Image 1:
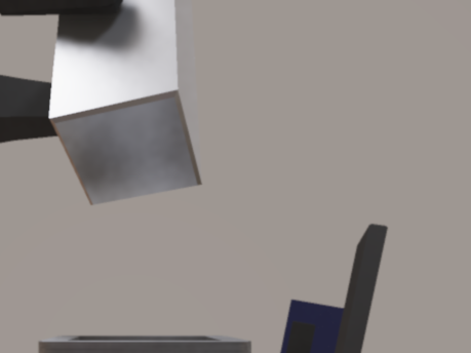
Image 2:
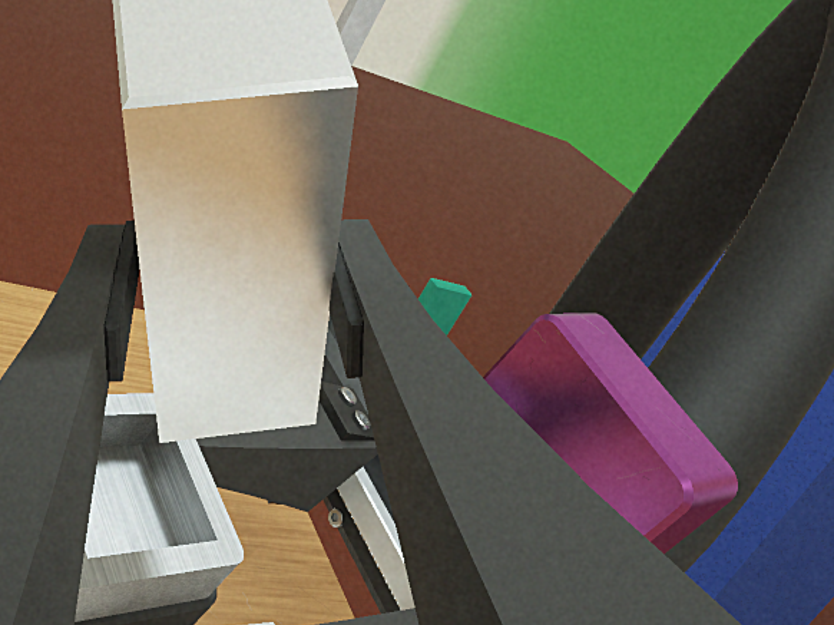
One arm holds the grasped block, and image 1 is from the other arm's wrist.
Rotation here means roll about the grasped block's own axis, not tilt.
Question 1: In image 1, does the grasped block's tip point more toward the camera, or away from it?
toward

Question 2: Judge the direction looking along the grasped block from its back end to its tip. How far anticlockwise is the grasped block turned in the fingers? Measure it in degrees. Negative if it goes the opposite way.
6.4

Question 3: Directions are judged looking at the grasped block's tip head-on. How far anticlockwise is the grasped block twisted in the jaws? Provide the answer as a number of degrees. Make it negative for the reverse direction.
-6.4
